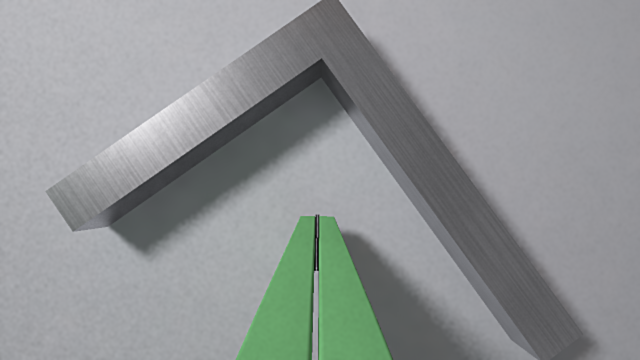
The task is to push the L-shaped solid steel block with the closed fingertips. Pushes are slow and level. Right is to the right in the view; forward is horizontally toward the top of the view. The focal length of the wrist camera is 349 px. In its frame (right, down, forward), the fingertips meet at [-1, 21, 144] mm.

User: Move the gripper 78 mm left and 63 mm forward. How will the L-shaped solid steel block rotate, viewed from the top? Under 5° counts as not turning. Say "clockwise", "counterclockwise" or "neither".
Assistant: clockwise

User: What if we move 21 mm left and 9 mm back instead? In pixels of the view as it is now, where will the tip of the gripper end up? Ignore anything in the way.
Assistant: [265, 252]

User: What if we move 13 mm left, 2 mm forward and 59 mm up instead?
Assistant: [262, 247]

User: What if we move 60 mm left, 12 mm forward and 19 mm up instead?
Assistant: [149, 202]

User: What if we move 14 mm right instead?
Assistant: [350, 231]
